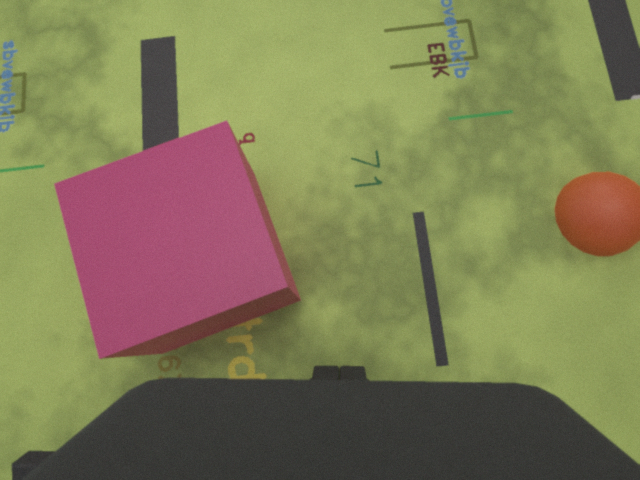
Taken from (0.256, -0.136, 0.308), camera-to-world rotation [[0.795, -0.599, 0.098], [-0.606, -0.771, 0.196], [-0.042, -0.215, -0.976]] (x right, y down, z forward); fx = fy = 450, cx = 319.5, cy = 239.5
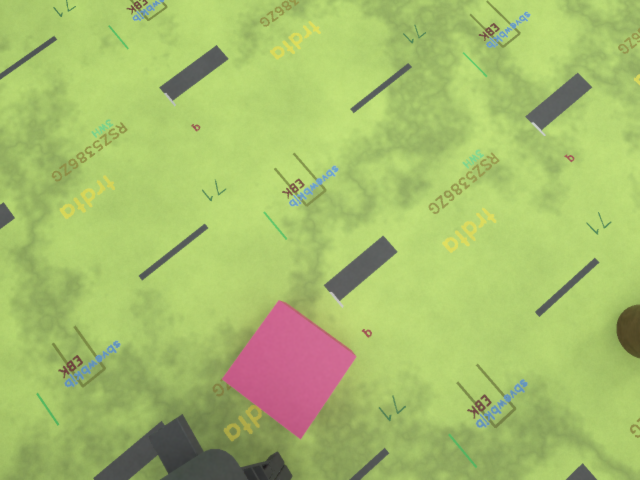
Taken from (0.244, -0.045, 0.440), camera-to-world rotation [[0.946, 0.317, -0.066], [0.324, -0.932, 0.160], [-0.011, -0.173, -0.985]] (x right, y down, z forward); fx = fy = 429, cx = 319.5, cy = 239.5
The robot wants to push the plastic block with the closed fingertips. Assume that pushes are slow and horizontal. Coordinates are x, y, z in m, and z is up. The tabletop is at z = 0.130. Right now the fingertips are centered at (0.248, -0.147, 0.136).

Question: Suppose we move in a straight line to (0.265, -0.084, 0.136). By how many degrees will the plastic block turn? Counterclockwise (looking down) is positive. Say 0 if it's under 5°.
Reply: 40
